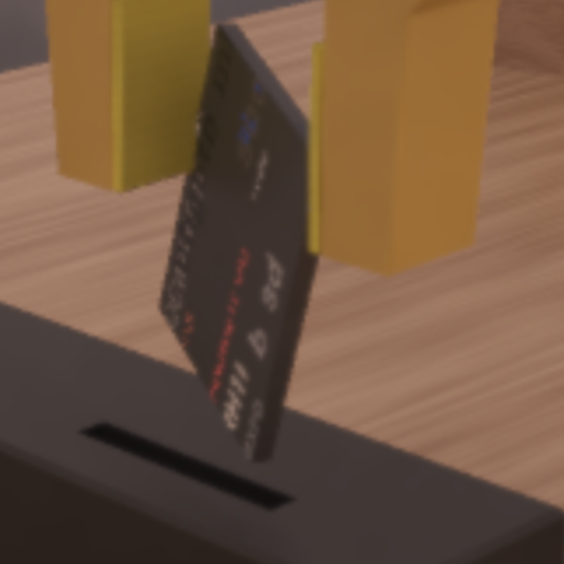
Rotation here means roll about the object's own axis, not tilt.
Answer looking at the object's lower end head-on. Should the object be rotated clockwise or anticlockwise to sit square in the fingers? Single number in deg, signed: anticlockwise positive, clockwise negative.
-24
